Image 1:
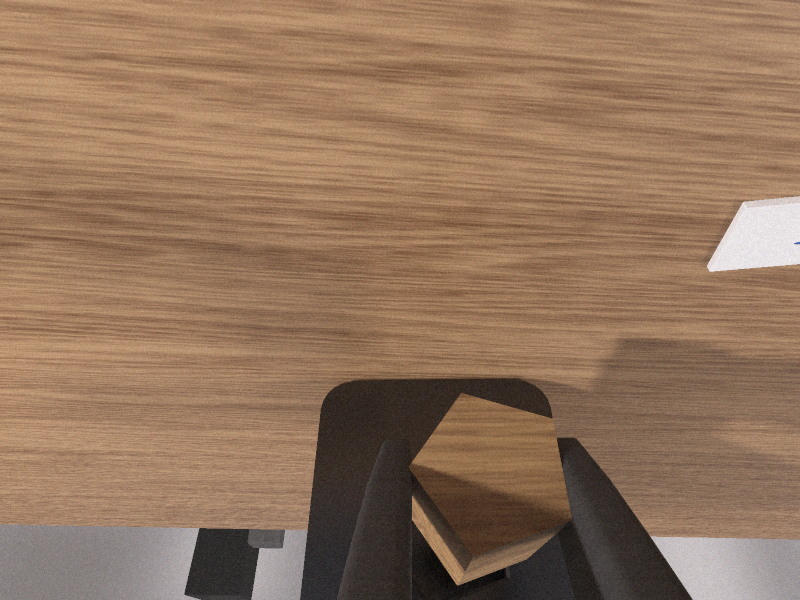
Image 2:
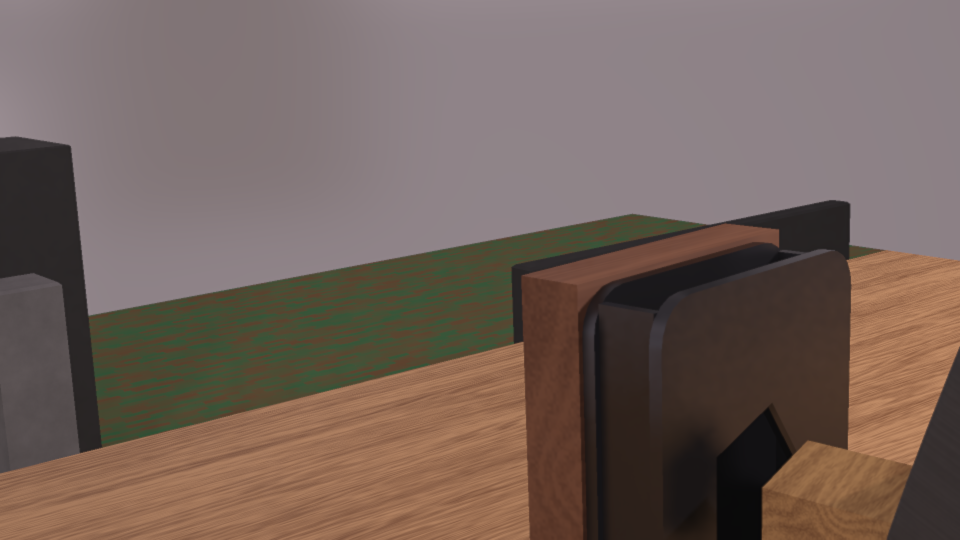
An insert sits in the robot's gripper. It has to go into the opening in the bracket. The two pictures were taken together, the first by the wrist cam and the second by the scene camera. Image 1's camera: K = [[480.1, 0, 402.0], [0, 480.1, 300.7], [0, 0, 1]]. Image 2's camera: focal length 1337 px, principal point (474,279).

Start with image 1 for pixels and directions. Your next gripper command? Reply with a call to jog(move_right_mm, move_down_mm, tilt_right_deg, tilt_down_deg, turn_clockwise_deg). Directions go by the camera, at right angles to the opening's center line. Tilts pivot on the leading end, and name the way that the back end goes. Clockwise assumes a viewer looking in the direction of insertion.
jog(-6.3, 0.9, 0, 0, 0)
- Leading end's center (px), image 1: (472,519)
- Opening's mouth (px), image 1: (449,532)
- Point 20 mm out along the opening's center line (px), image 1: (452,519)
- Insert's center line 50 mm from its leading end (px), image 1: (492,468)
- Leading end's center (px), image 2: (794,511)
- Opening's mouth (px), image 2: (756,486)
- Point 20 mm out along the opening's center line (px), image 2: (824,504)
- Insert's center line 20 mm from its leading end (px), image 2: (866,531)
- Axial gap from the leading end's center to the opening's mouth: 0.0153 m
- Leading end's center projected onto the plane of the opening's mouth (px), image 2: (743,496)
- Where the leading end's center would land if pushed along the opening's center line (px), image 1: (468,529)
